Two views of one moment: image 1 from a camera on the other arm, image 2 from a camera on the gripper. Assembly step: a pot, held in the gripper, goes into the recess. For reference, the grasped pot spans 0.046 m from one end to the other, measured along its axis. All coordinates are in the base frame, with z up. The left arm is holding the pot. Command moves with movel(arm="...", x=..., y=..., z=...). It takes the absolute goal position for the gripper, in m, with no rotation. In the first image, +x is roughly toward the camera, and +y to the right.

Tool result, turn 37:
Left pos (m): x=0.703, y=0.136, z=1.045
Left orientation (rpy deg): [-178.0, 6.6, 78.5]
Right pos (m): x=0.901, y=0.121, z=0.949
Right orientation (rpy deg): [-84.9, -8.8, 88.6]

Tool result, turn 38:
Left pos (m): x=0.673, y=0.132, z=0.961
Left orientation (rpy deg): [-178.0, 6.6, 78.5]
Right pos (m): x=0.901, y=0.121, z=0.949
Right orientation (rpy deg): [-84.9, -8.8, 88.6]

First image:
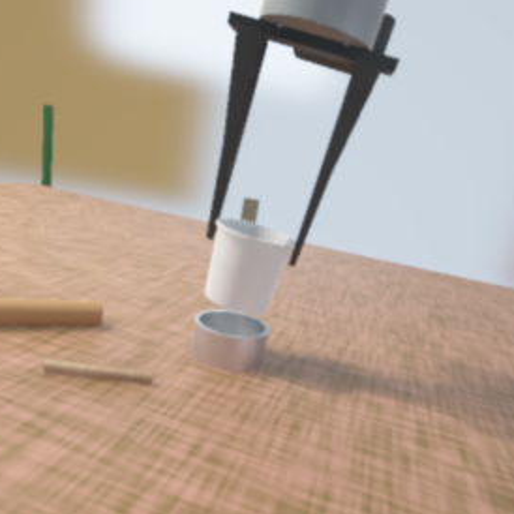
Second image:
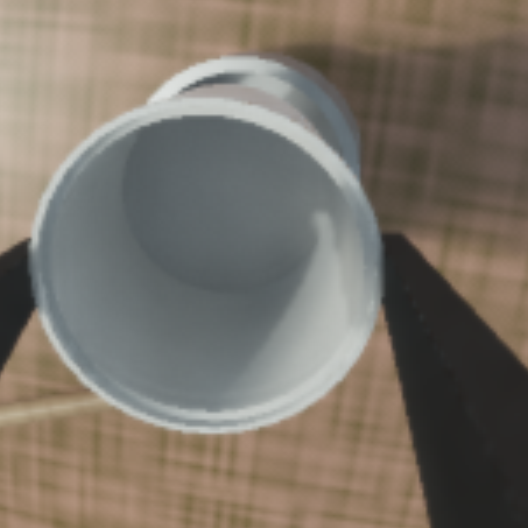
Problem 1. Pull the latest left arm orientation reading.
[-178.0, 6.6, 78.5]

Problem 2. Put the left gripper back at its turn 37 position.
movel(arm="left", x=0.703, y=0.136, z=1.045)
